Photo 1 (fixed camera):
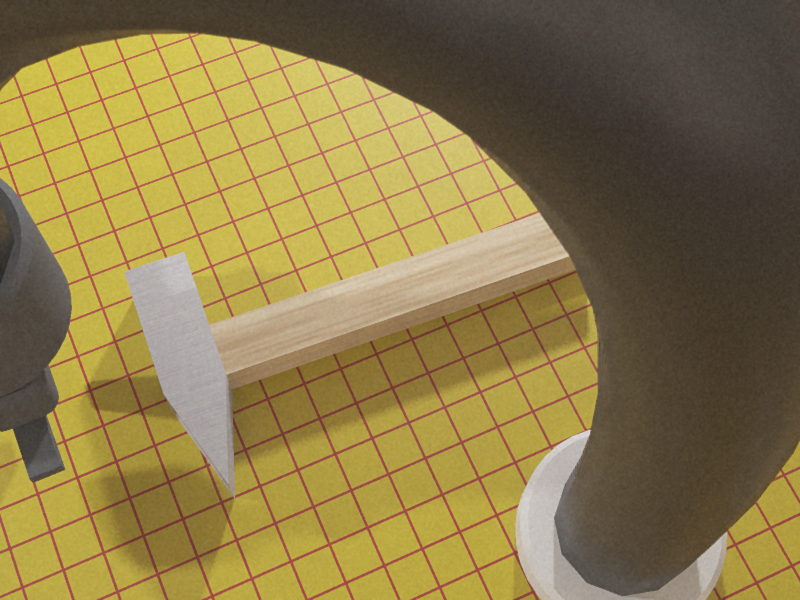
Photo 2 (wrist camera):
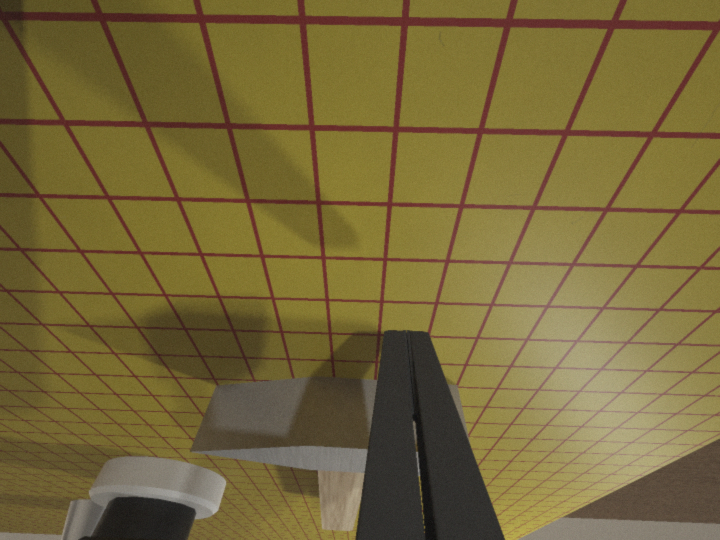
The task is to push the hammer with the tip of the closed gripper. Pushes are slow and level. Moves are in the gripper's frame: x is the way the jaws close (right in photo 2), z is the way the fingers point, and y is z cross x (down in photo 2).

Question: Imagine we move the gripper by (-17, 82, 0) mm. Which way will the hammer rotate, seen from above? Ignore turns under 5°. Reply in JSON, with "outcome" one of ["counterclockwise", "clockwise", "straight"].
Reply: {"outcome": "straight"}
